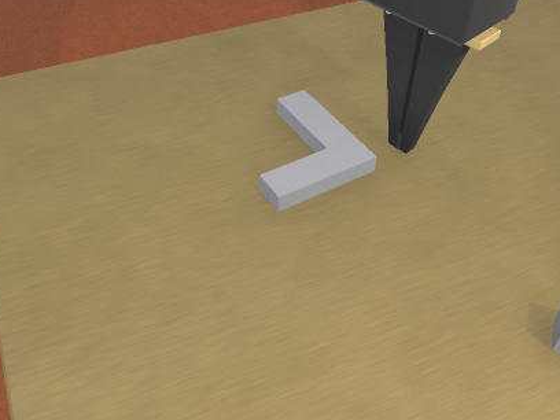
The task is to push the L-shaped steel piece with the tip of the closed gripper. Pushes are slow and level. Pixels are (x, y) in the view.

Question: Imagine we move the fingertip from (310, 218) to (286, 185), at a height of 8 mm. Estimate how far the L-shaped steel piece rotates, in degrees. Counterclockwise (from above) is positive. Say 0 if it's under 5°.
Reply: -16
